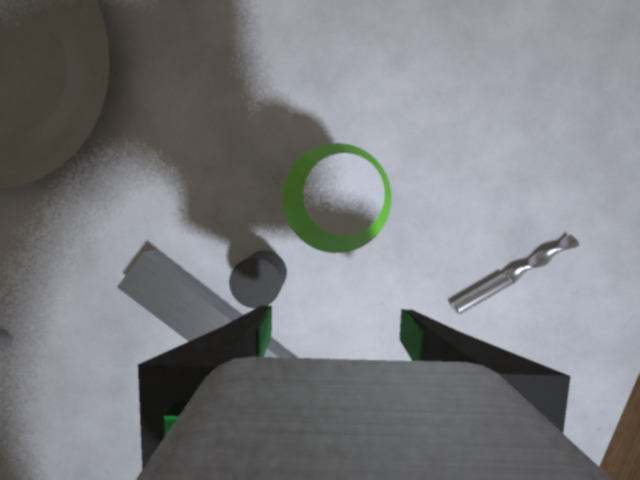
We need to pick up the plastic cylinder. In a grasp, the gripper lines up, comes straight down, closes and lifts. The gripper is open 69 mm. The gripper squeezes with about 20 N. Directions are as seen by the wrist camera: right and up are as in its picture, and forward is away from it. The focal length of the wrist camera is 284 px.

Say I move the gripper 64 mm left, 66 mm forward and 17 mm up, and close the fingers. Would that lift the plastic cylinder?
Yes.

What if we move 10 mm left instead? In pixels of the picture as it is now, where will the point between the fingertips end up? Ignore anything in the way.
(317, 322)

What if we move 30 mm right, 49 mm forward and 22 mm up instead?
(374, 272)

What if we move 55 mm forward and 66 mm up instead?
(331, 210)

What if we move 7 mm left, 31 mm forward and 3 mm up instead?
(322, 304)

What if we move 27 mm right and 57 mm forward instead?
(367, 300)

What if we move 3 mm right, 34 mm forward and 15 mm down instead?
(337, 330)

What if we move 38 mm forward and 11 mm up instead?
(332, 289)

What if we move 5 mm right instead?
(344, 322)
